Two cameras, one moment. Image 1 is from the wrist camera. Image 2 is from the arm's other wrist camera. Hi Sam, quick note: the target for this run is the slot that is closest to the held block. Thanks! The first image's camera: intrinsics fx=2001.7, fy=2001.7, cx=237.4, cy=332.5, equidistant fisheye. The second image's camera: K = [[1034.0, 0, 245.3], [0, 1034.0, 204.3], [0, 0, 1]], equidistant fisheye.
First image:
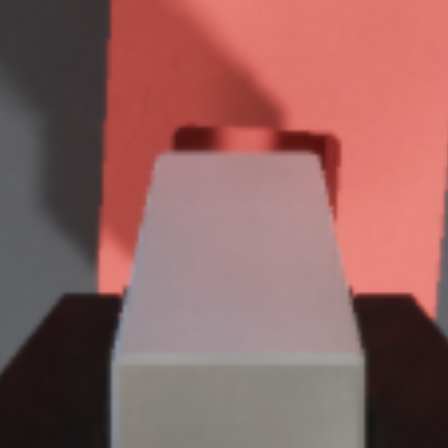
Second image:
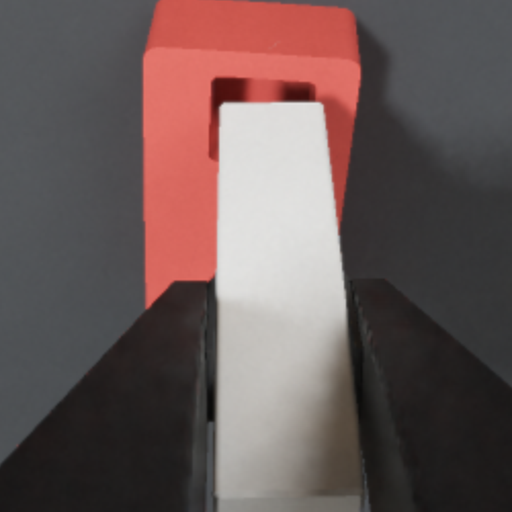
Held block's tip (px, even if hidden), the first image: (237, 232)
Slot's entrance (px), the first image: (252, 211)
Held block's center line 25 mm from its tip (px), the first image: (237, 287)
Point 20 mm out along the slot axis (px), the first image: (263, 253)
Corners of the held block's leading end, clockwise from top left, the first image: (161, 157), (314, 157), (312, 305), (162, 305)
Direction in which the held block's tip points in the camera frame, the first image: [0.00, -0.26, 0.96]
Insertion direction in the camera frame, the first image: [-0.05, -0.27, 0.96]
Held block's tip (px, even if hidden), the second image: (271, 142)
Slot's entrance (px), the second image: (261, 122)
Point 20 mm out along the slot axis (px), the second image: (257, 190)
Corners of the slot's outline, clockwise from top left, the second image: (211, 75), (317, 82), (308, 167), (208, 160)
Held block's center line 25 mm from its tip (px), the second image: (275, 236)
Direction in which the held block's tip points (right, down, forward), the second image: [-0.01, -0.63, 0.77]
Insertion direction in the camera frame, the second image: [0.04, -0.63, 0.78]
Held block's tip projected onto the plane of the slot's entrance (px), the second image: (272, 119)
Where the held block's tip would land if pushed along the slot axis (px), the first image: (234, 218)
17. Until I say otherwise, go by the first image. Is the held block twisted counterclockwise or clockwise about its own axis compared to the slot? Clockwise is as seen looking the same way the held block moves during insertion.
Counterclockwise
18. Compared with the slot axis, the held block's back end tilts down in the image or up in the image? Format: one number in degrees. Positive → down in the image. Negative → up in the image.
-1
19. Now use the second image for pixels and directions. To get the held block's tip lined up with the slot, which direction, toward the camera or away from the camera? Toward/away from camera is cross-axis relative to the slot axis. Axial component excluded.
Away
